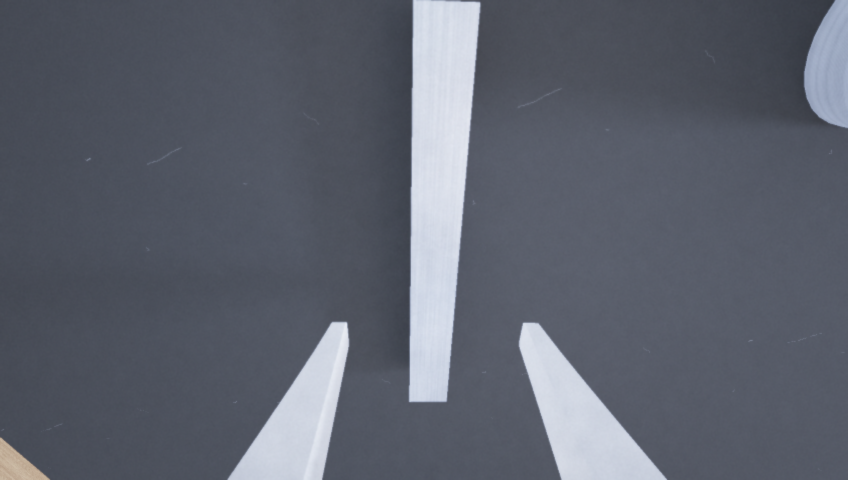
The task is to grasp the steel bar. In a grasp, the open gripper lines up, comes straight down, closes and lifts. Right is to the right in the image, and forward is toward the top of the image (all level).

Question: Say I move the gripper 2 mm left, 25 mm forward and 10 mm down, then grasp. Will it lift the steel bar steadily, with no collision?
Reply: No

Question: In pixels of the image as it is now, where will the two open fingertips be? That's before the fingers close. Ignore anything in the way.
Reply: [340, 265] and [517, 267]

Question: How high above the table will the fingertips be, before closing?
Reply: 36 mm

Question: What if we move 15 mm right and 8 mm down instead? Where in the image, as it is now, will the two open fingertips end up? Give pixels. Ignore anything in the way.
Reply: [385, 318] and [549, 319]

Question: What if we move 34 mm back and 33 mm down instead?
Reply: [364, 336] and [497, 337]
